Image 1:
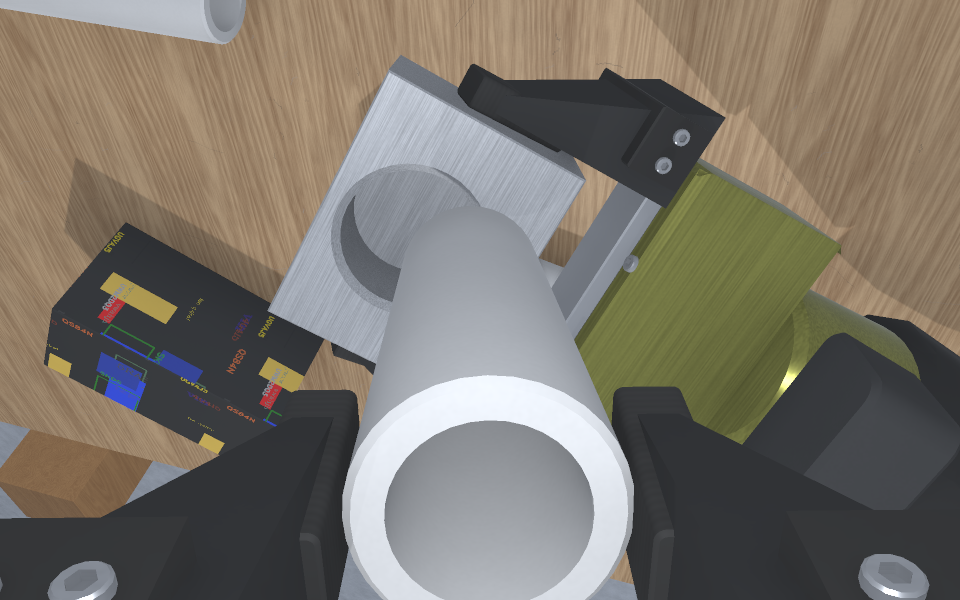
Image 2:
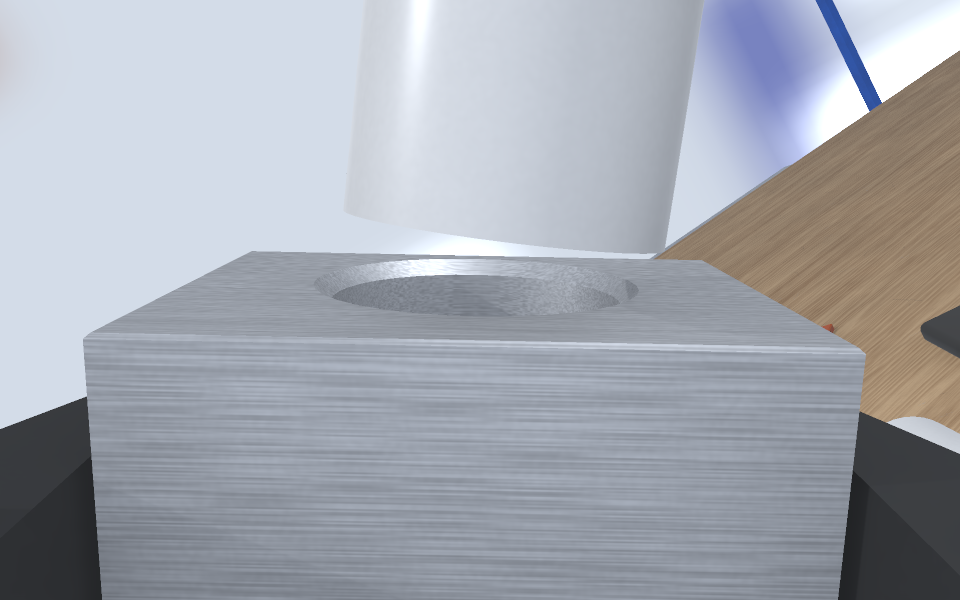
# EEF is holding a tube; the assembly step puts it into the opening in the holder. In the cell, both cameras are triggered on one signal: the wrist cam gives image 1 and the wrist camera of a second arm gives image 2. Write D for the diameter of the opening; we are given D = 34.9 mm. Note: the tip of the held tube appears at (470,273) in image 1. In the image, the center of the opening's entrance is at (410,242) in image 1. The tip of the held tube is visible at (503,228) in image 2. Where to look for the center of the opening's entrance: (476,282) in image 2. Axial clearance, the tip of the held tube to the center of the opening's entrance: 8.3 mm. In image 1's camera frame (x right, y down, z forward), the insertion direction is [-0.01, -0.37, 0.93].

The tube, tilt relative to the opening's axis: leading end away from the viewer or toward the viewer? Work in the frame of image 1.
Away

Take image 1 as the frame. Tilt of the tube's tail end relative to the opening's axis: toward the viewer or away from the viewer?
Toward

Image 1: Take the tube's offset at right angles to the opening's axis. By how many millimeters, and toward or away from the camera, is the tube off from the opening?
3 mm away from the camera.

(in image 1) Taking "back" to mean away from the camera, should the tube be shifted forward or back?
forward

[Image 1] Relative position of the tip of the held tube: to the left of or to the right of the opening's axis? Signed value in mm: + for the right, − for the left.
15

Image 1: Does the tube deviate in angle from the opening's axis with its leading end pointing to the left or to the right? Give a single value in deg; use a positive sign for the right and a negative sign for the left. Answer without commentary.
-0.4
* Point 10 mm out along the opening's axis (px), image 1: (407,255)
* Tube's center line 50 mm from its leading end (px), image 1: (475,339)
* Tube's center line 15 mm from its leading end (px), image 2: (523,77)
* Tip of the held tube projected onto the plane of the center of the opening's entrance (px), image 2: (501,308)
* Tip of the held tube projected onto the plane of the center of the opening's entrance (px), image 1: (470,261)
